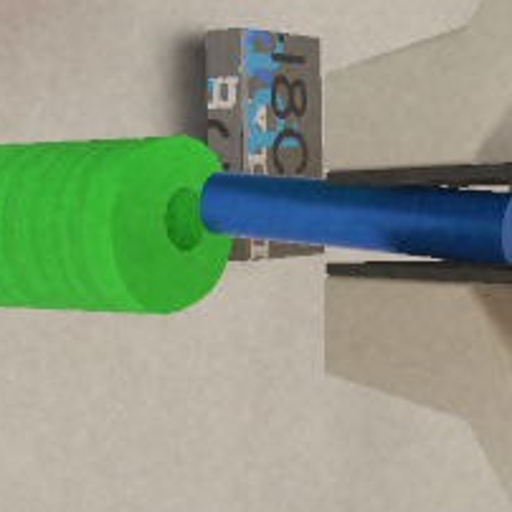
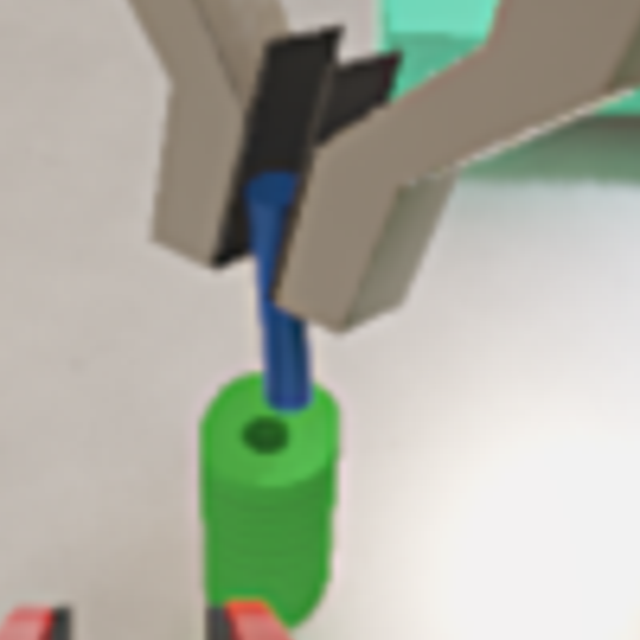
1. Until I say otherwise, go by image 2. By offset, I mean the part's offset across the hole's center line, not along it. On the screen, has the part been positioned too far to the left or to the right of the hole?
It has been positioned too far to the right.

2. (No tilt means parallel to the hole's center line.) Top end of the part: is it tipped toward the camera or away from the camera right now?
away

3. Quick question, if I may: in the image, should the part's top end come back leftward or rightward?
It should come back 4° rightward.

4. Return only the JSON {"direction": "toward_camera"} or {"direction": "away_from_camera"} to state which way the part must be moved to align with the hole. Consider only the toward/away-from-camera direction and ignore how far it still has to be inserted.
{"direction": "toward_camera"}

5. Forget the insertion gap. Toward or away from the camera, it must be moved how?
Toward the camera
